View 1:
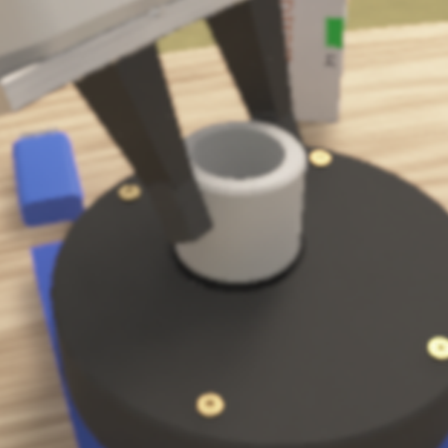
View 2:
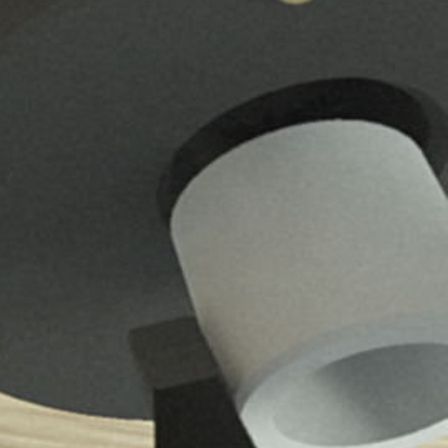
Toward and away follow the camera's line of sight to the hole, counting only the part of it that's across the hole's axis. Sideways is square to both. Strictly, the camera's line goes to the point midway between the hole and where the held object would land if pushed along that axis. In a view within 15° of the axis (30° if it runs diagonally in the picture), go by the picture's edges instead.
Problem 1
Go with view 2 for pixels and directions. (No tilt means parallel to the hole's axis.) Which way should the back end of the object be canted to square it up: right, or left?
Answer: It should be canted left.

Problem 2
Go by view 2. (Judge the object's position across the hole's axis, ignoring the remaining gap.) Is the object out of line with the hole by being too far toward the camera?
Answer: No

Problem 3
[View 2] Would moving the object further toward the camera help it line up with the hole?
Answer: Yes

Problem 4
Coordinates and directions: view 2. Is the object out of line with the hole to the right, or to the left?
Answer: left

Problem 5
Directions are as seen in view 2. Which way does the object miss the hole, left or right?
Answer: left
